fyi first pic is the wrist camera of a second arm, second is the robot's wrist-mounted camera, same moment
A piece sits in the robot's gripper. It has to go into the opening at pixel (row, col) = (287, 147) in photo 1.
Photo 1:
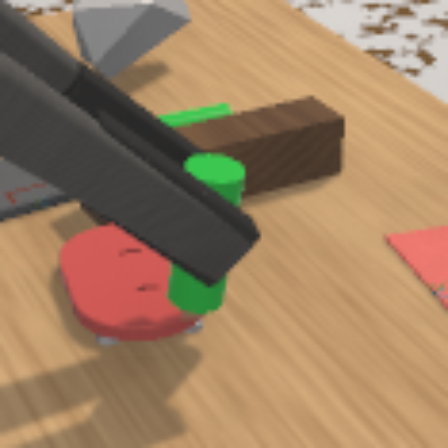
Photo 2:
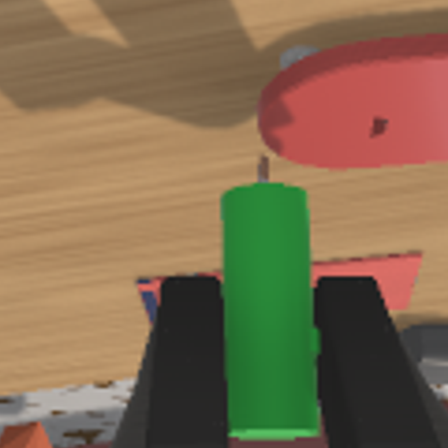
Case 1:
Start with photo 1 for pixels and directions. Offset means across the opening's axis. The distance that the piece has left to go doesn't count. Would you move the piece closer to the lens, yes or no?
No
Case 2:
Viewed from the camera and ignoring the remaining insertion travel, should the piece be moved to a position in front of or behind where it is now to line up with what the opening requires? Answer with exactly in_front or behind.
behind
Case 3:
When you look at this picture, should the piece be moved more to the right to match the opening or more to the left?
left
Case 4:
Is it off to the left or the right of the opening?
right
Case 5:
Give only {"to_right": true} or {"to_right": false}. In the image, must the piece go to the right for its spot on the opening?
{"to_right": false}
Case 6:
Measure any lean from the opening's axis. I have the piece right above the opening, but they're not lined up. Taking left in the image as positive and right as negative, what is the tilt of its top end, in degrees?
-8°
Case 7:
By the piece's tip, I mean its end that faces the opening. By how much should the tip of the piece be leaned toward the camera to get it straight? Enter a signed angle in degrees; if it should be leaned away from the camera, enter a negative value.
3°
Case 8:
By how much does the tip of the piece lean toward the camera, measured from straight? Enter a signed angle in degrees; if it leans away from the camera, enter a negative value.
-3°
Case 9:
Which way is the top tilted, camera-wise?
Toward the camera.
